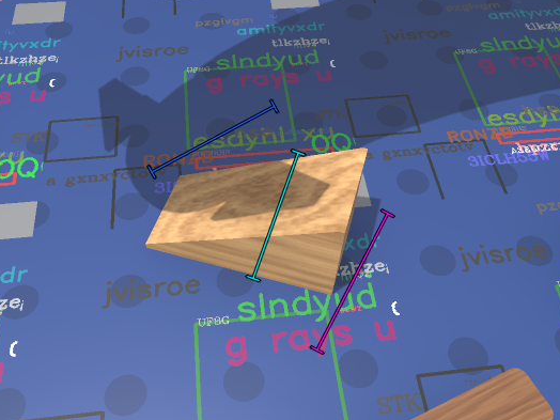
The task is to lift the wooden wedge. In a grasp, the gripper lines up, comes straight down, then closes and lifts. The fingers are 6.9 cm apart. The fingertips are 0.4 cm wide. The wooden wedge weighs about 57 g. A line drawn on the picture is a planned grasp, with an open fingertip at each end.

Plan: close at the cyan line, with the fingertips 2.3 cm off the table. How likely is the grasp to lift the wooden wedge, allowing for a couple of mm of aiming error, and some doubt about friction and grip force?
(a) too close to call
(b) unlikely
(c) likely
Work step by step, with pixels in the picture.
Open fingertips: (253, 278) and (298, 152)
Way in: clear.
The fingers overlap it by 1.1 cm from their tips.
Width at the pads: 4.1 cm
Once gripped, the pads press on it head-on.
Weight: about 57 g
Center of mass: (277, 219), 0.2 cm horizontally from the middle of where it's gripped
The pads can hold that.
Answer: c
